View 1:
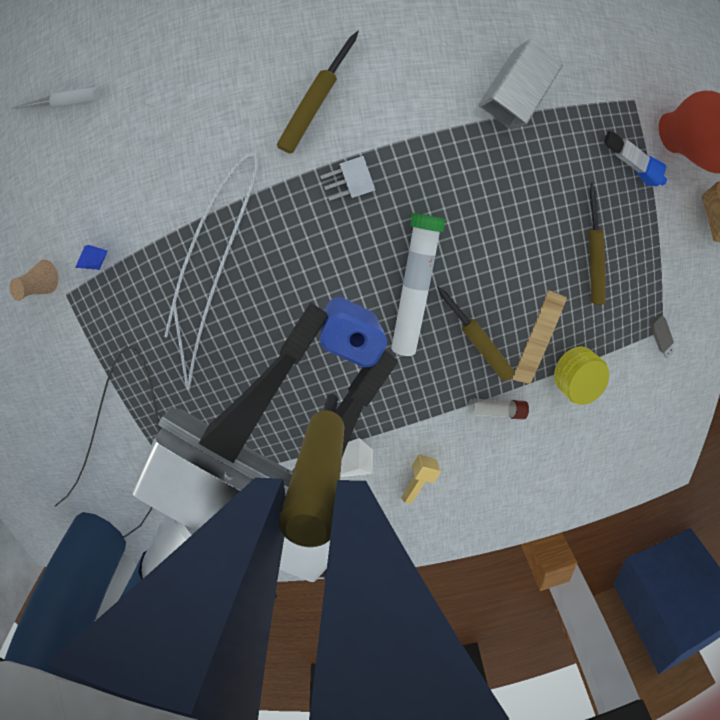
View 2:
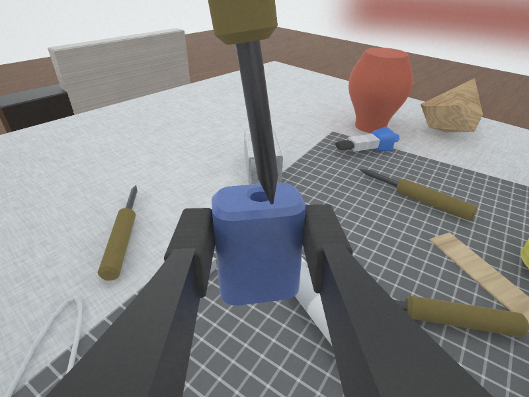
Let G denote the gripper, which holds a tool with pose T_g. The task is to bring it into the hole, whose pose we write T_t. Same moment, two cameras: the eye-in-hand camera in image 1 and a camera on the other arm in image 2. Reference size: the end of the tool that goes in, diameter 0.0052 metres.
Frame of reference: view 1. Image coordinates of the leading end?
(333, 394)
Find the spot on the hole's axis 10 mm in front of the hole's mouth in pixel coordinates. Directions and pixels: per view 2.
(260, 167)
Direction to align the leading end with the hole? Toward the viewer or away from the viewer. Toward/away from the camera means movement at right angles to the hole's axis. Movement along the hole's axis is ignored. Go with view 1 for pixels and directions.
Toward
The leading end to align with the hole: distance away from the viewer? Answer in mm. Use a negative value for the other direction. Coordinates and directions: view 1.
-20
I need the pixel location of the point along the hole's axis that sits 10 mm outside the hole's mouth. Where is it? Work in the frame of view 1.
(358, 347)
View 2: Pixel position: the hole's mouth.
(260, 194)
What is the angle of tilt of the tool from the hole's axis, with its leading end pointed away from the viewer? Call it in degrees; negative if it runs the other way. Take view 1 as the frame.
9
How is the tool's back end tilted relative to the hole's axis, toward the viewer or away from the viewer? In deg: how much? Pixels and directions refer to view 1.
Toward, 9°
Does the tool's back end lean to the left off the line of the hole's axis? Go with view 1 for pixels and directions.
Yes
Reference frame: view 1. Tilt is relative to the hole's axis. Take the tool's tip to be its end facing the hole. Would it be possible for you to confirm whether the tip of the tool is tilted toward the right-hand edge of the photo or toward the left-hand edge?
It is tilted toward the right-hand edge.
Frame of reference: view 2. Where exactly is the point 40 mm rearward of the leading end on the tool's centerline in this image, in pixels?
(246, 32)
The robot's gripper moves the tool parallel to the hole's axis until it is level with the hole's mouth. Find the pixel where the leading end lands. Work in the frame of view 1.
(332, 383)
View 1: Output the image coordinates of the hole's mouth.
(357, 340)
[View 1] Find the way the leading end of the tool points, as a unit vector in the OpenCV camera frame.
[-0.01, -0.21, 0.98]
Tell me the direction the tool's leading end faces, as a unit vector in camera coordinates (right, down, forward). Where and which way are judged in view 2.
[0.14, 0.88, 0.46]
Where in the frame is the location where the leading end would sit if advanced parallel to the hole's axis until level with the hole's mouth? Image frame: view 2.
(271, 240)
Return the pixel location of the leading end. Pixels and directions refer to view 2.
(272, 203)
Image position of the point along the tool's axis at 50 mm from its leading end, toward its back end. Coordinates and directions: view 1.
(324, 438)
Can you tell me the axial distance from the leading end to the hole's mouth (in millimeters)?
12 mm
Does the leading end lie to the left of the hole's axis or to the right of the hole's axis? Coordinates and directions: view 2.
Right
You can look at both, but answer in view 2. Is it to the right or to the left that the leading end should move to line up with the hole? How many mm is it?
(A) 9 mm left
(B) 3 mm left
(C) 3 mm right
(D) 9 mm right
B
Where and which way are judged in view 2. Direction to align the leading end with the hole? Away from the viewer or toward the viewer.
Away
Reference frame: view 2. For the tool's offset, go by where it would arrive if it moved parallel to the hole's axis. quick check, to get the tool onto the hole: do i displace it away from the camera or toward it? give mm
away from the camera, 25 mm
